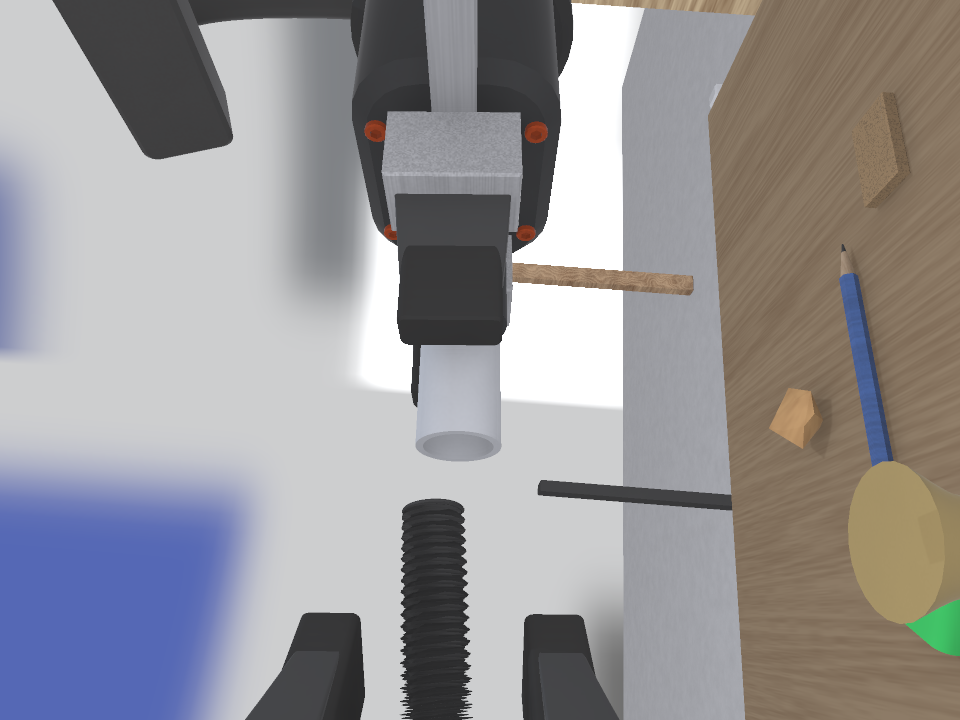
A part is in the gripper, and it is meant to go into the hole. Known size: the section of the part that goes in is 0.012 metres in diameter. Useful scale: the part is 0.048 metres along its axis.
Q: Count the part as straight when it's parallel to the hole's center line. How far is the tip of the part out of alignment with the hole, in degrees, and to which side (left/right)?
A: 3 degrees, left
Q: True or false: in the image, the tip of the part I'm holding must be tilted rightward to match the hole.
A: True
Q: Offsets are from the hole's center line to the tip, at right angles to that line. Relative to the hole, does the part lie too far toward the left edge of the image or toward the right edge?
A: It lies too far toward the left edge.
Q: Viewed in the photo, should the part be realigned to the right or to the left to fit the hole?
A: Right
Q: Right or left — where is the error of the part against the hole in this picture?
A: Left
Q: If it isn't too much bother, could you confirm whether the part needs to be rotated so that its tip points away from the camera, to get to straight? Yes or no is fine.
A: No
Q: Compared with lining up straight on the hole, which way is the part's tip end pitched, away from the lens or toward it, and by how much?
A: Away from the lens, 3°
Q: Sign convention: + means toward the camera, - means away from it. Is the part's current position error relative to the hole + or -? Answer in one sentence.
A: The error is -.
